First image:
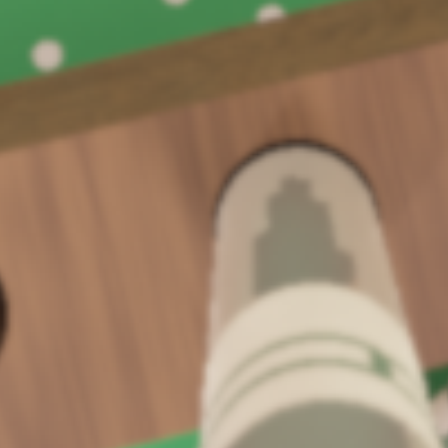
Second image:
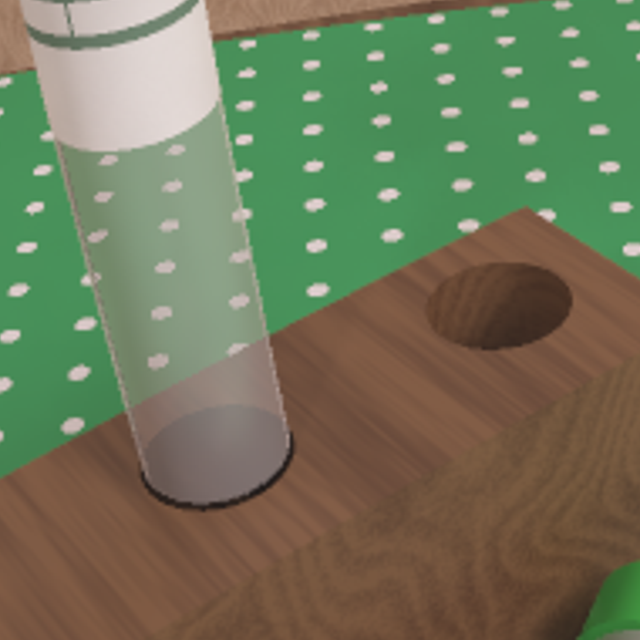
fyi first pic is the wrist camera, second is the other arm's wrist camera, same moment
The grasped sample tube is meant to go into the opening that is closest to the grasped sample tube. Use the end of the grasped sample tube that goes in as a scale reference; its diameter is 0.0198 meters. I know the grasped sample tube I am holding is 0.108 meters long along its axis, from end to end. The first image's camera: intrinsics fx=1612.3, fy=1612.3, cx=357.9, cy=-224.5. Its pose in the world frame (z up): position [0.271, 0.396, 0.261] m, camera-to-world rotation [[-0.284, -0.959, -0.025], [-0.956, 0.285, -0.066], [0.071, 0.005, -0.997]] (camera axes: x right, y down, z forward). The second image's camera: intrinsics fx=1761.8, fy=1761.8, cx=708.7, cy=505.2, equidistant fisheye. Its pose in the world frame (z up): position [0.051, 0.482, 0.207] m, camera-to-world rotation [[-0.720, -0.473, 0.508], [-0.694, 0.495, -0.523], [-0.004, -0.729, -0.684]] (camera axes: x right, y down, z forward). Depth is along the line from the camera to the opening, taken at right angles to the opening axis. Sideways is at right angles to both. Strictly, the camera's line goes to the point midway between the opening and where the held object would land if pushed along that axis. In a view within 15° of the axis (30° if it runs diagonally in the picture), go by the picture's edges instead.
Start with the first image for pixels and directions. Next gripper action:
It's lined up and straight, so push it straight in.

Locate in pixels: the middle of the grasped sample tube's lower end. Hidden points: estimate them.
x=296, y=225

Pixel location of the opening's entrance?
x=296, y=222

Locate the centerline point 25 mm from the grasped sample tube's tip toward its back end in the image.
x=303, y=290

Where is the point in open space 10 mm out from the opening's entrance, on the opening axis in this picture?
x=299, y=245

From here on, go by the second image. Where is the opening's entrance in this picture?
x=216, y=456

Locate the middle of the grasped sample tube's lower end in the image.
x=217, y=456

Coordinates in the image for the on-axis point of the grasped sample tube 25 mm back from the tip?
x=179, y=303

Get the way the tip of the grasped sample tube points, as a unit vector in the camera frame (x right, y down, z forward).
[0.01, 0.73, 0.69]

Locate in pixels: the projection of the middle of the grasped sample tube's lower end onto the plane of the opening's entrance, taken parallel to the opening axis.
x=217, y=457

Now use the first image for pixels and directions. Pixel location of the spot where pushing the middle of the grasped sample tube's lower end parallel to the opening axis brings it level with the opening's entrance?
x=296, y=225
